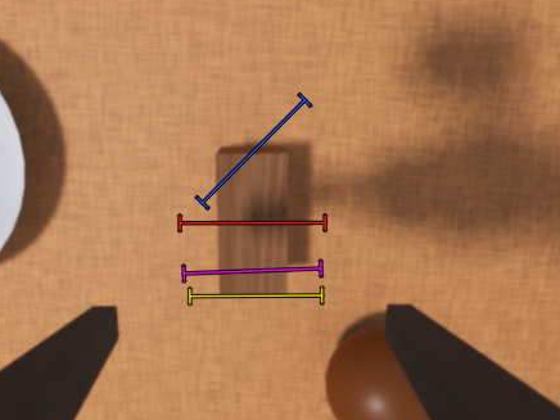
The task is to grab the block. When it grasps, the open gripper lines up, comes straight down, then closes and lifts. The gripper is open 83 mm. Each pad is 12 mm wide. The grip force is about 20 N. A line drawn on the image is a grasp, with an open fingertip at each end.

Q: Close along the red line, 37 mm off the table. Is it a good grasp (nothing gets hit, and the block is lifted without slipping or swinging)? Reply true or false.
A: true
